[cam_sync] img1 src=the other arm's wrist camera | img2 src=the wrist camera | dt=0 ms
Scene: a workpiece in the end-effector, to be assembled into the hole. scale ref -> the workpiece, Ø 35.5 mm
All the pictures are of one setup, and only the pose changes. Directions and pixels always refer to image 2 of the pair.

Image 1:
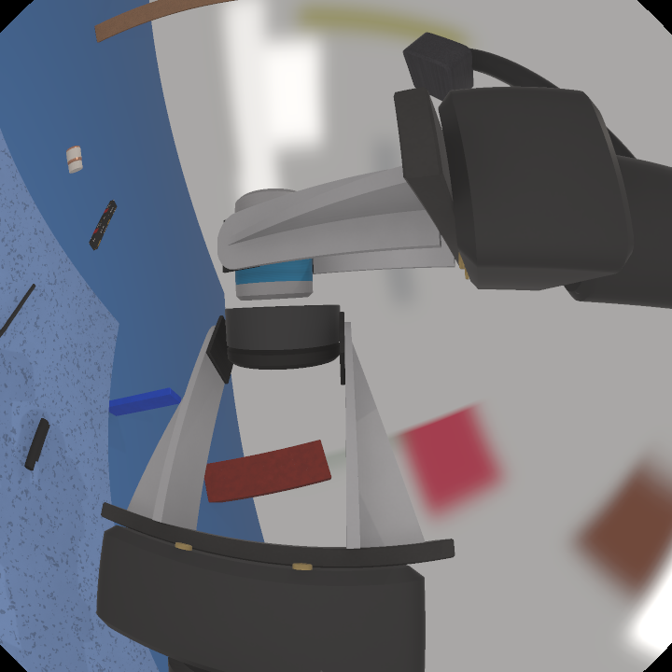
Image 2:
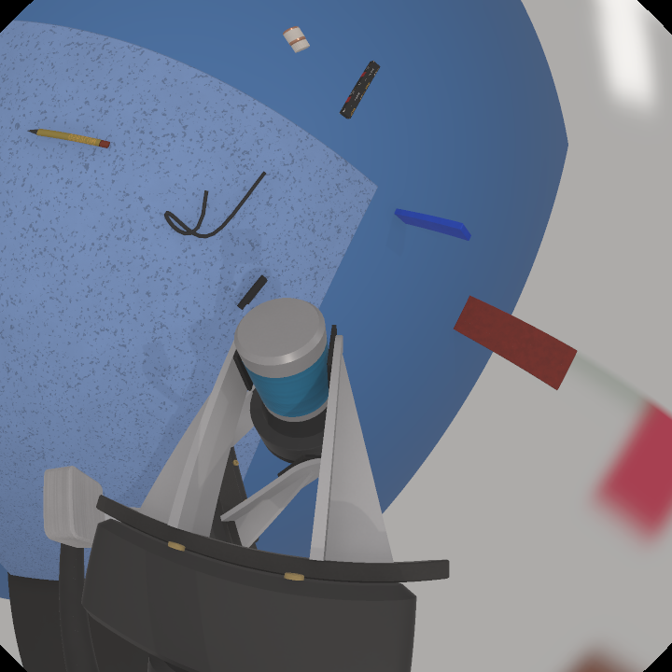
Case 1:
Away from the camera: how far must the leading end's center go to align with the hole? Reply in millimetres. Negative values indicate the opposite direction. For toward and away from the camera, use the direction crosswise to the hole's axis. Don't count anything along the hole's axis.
-3.6

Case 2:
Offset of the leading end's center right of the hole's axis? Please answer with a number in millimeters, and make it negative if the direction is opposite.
-0.1

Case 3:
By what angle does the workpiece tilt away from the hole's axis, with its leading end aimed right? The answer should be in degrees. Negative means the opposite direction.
3
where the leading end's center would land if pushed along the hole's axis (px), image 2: [298, 395]

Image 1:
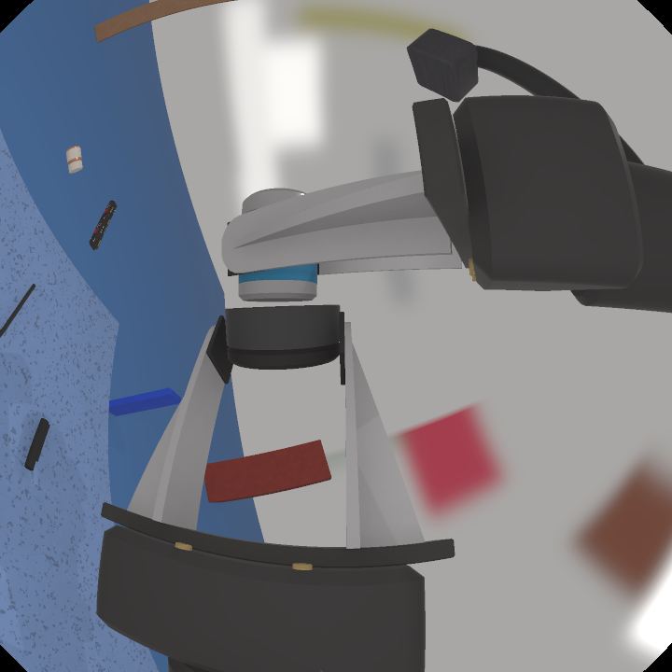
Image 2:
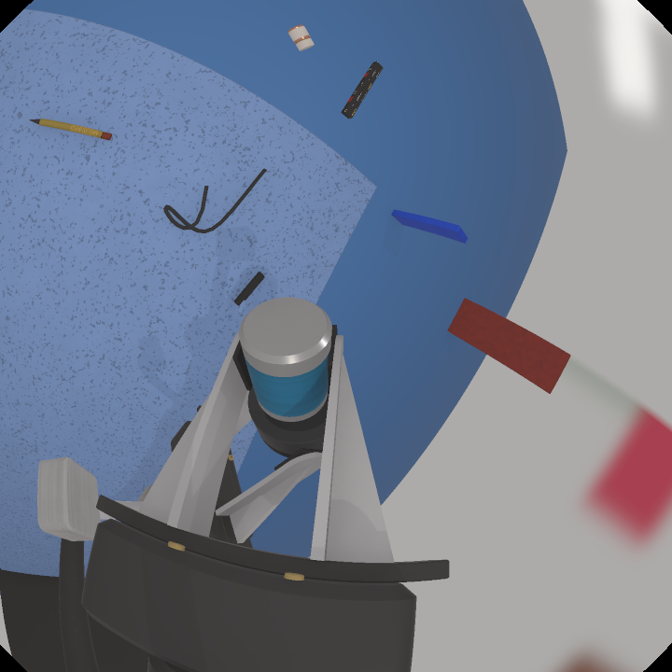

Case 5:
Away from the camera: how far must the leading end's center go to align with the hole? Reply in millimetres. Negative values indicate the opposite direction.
-1.1

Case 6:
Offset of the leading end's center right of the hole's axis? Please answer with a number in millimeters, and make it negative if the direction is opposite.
-2.8

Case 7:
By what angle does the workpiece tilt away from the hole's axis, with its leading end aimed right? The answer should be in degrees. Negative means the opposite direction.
-2
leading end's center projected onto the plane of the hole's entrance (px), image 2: [292, 394]
